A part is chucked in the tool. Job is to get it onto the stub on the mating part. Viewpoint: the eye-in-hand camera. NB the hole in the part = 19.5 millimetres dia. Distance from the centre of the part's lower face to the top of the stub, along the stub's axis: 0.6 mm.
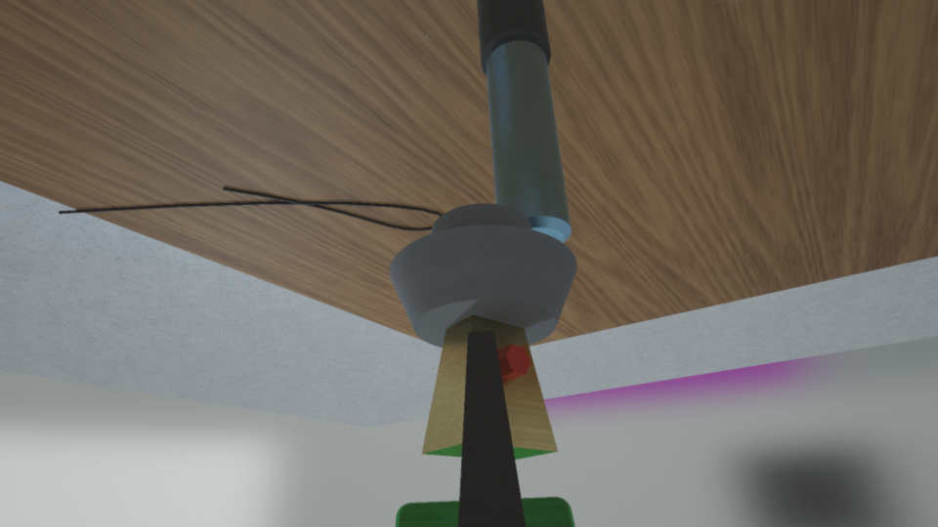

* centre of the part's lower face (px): (481, 231)
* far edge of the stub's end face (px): (535, 255)

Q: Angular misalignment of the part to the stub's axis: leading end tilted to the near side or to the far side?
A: far side

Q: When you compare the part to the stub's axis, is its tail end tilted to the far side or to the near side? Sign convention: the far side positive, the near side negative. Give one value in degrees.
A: -2
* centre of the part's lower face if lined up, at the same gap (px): (535, 244)
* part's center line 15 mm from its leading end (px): (483, 286)

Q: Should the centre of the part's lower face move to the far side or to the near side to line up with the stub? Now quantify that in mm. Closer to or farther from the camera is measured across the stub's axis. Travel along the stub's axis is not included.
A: 9 mm to the far side

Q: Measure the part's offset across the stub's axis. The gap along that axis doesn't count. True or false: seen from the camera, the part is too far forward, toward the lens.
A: True
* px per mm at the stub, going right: 3.9
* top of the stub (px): (535, 242)
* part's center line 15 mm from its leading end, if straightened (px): (484, 287)
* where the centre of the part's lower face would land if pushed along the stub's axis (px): (481, 229)

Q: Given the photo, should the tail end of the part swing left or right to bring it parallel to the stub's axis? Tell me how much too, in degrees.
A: 1 deg right
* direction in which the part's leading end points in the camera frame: [-0.02, -0.88, 0.48]
